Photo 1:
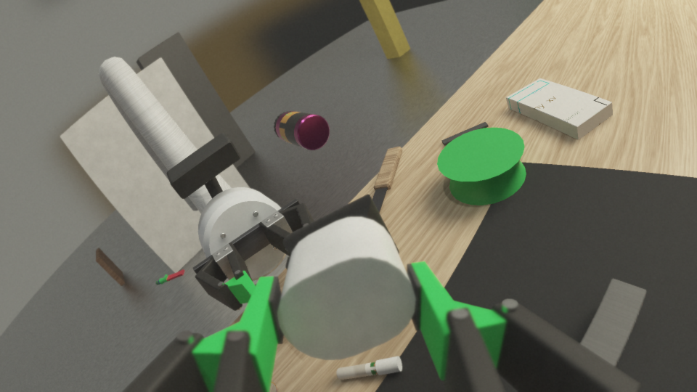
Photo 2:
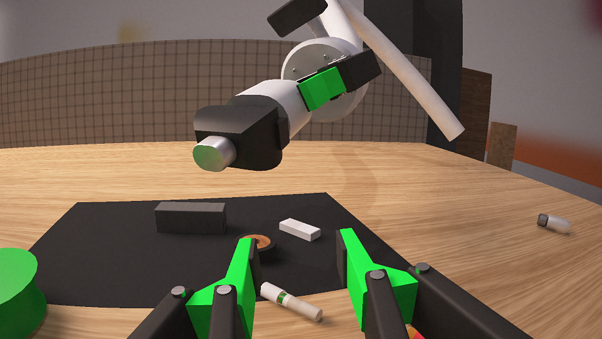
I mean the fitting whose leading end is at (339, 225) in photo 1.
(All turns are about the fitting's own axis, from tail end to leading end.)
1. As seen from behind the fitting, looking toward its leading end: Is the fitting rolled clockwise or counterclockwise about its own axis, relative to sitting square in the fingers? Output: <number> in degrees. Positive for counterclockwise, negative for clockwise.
23.0

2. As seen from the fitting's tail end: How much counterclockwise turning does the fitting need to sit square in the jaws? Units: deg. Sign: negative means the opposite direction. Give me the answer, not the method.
-23.0

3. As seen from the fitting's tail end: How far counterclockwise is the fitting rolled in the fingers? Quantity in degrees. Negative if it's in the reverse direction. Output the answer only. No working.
23.0

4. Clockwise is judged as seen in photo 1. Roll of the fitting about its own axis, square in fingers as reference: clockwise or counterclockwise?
Counterclockwise
